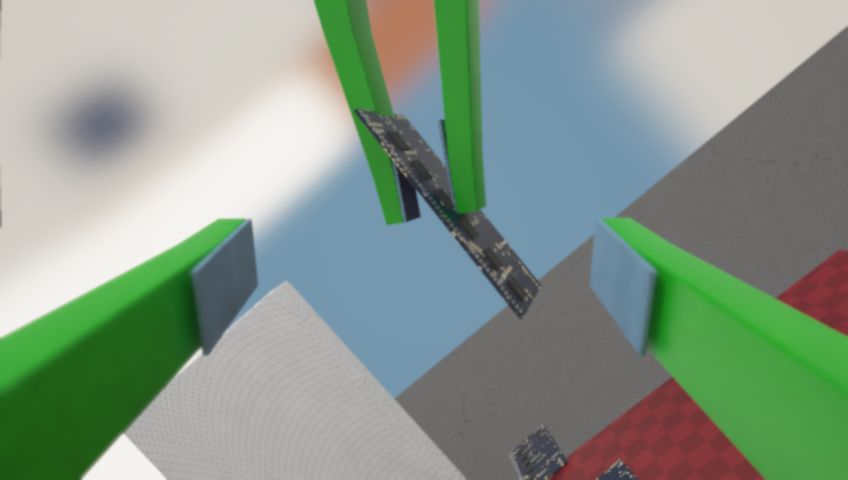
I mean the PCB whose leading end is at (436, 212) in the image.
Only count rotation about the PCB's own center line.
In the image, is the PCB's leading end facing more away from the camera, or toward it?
toward
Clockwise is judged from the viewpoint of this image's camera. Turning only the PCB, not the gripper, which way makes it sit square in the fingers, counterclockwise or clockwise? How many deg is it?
clockwise, 29.8°
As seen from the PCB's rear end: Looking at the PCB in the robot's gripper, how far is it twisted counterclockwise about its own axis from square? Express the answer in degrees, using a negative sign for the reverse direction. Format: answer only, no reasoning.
-29.8
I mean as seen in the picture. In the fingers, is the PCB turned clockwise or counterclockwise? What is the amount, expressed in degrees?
counterclockwise, 29.8°
